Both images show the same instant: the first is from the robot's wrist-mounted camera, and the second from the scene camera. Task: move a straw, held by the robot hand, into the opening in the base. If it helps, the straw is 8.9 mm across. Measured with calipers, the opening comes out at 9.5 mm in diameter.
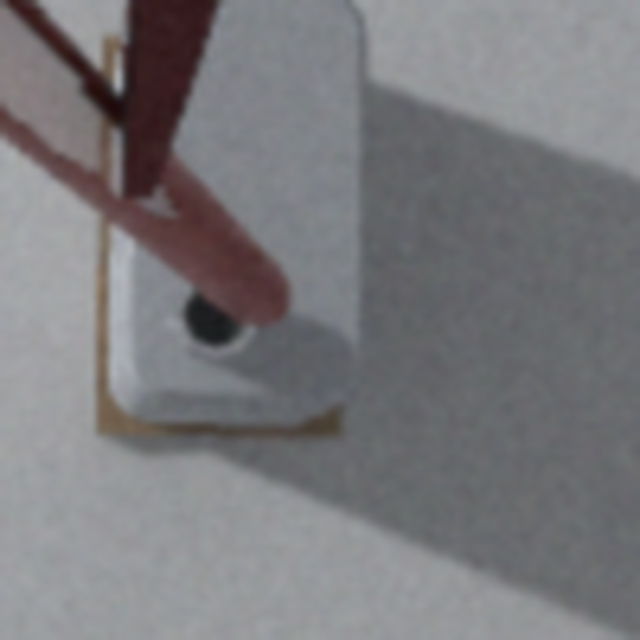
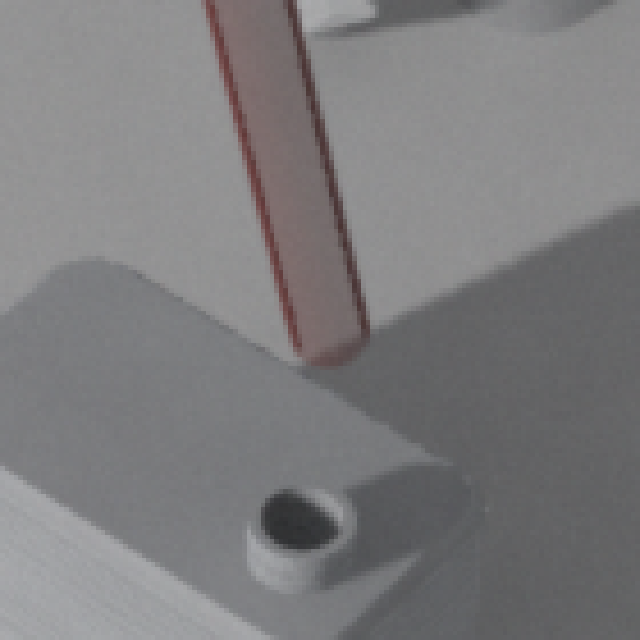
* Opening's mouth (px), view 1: (216, 315)
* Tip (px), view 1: (258, 294)
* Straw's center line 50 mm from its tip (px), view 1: (190, 231)
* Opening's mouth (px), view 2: (301, 518)
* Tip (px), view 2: (330, 332)
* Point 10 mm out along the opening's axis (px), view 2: (304, 459)
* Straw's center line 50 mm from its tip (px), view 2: (266, 71)
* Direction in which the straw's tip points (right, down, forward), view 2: [0.09, 0.47, 0.88]
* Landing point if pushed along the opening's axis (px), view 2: (322, 508)
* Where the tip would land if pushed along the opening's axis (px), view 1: (234, 320)

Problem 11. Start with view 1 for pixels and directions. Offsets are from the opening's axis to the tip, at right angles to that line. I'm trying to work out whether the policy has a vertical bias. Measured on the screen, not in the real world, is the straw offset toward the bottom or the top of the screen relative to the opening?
Bottom

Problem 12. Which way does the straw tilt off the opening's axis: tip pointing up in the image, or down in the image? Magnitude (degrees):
0°

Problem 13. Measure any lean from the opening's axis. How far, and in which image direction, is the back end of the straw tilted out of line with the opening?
15° to the left

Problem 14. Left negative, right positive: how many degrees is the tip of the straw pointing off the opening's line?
15°

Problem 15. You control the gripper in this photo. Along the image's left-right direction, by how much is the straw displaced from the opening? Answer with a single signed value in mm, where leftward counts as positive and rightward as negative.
-2.7 mm

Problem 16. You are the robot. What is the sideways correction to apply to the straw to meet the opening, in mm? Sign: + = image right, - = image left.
-2.7 mm

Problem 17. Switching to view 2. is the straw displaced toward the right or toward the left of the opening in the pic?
toward the right

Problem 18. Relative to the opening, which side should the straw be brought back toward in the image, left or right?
Left
